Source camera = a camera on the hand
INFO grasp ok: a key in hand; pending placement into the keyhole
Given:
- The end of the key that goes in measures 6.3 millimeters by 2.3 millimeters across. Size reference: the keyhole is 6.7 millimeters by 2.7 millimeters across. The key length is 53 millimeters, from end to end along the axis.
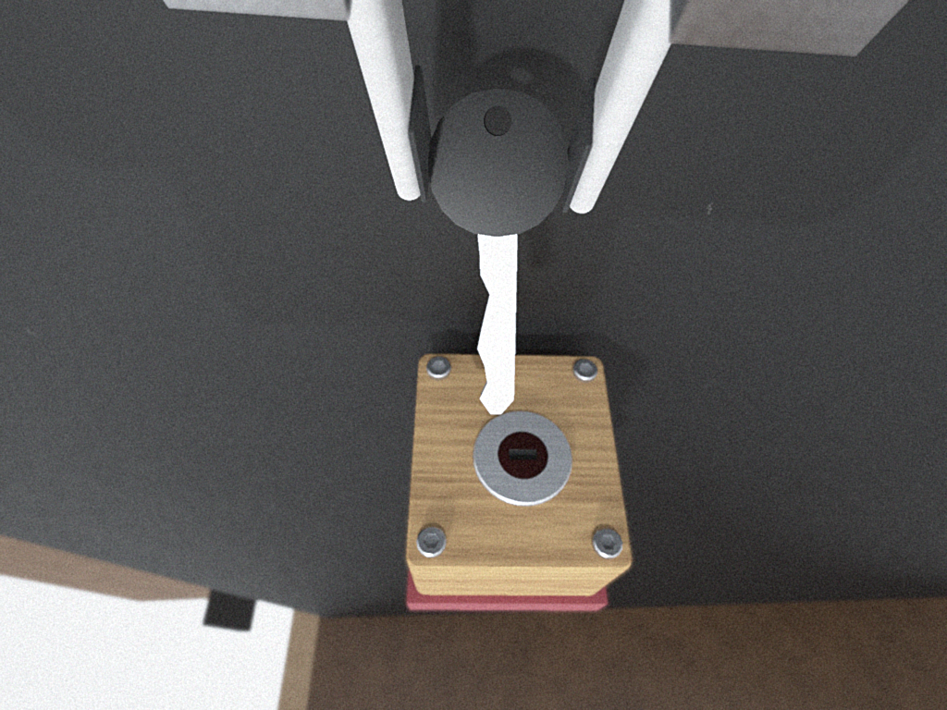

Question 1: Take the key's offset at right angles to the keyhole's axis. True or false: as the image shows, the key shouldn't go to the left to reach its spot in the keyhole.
True
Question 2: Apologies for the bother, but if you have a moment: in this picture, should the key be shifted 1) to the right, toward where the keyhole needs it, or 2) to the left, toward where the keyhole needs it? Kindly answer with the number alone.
1
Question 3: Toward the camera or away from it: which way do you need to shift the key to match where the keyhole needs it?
Away
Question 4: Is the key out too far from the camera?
No
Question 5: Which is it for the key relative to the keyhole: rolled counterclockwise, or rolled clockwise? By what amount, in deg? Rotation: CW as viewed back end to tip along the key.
4.3° clockwise
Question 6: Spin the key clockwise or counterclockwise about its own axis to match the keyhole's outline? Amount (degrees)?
4.3° counterclockwise
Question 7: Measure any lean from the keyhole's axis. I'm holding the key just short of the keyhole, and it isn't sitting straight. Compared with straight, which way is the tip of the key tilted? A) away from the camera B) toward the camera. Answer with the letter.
B
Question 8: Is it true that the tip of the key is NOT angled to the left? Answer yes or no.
yes
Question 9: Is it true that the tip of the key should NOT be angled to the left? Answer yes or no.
no
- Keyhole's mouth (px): (522, 454)
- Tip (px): (495, 410)
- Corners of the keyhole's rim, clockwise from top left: (508, 449), (536, 449), (537, 460), (509, 459)
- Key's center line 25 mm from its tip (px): (496, 278)
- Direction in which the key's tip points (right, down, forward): [0.01, 0.91, 0.42]
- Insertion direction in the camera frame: [-0.03, 0.54, 0.84]
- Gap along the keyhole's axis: 0.0331 m
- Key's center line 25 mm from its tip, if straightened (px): (507, 332)
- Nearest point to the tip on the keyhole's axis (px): (541, 388)
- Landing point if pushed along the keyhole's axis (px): (486, 473)
